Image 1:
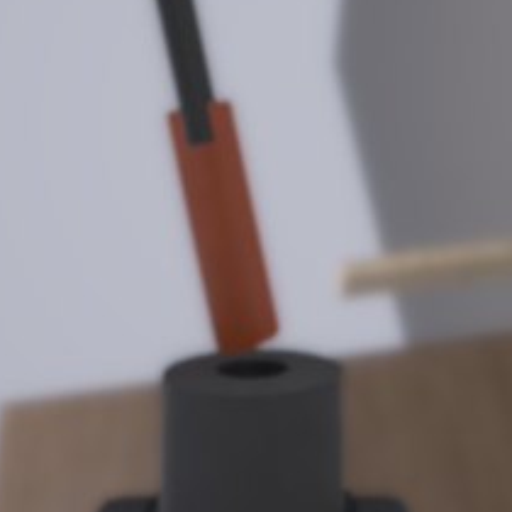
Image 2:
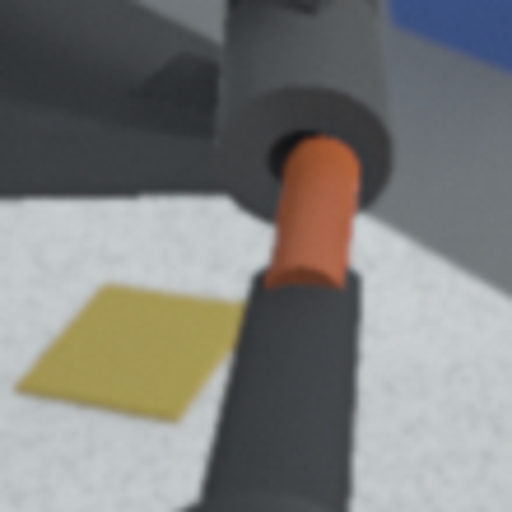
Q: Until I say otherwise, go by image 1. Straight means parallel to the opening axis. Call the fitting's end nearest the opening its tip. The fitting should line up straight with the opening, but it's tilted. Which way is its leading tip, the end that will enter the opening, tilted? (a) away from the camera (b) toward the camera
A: a
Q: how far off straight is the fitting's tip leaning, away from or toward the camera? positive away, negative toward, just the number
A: +3.4°
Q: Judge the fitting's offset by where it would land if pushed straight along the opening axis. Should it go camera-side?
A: Yes.
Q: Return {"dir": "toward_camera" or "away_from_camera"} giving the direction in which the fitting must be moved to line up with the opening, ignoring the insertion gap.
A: {"dir": "toward_camera"}
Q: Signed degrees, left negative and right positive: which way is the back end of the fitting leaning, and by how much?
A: -12.1°
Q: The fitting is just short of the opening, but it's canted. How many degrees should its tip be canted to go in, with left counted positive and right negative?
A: +12.1°
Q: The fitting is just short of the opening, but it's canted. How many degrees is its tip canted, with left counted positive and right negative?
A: -12.1°
